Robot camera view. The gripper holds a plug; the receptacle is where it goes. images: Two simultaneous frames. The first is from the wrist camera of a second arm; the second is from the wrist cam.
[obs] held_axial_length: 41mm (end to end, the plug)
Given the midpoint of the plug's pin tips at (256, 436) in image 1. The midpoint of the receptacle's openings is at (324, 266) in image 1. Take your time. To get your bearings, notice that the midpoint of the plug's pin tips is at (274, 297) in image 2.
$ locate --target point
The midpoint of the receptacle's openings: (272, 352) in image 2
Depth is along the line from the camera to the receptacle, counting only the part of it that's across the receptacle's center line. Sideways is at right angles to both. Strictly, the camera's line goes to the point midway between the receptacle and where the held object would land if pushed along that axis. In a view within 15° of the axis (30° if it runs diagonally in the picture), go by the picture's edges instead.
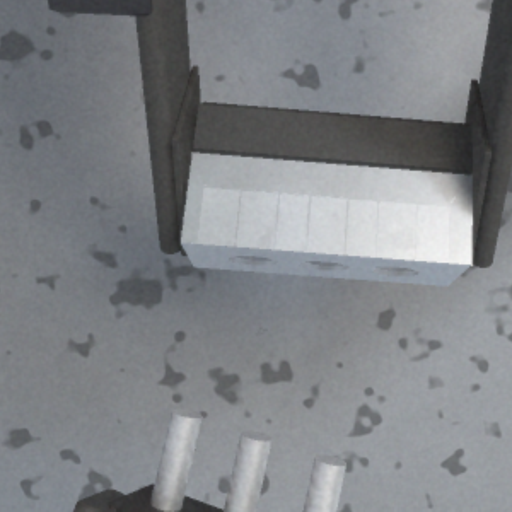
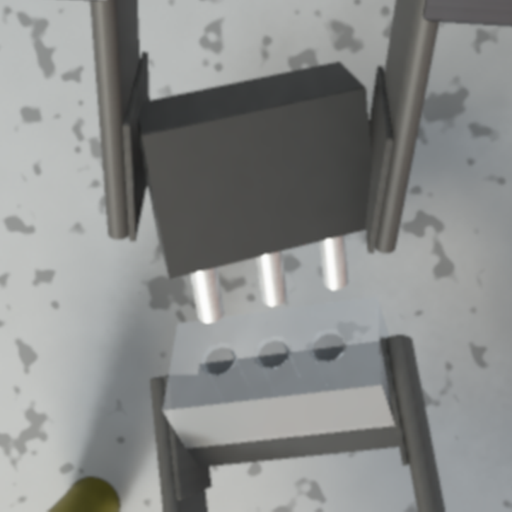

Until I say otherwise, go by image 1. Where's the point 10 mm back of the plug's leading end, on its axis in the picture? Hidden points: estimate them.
(241, 504)

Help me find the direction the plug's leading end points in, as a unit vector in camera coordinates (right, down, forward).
[0.21, -0.97, 0.12]

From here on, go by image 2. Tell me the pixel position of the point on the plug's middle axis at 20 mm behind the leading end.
(262, 204)

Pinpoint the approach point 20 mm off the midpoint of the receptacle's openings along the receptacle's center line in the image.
(246, 292)

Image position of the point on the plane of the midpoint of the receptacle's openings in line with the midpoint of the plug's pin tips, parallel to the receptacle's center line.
(310, 382)

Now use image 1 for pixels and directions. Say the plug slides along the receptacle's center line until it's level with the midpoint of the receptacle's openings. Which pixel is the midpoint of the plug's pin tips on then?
(273, 252)

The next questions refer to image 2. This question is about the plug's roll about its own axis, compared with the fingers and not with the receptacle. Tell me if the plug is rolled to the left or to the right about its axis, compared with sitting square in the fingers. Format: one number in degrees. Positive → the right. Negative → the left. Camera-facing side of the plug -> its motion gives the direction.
15.7

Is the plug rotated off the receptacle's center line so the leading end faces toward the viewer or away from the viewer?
toward

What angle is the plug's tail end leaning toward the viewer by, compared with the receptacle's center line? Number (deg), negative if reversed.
-10.2

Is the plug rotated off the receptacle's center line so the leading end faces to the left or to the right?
left

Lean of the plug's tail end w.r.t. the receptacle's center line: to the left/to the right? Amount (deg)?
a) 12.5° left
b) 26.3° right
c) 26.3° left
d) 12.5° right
d

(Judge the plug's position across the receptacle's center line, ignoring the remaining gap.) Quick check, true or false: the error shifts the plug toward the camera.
True

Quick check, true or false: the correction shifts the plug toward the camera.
False

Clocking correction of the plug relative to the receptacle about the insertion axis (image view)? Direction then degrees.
CW 20.9 deg

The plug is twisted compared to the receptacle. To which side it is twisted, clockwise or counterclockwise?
Counterclockwise

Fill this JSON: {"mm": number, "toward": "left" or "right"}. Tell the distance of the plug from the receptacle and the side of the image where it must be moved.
{"mm": 4.6, "toward": "left"}

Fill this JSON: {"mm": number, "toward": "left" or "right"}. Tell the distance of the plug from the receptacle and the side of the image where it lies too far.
{"mm": 4.6, "toward": "right"}
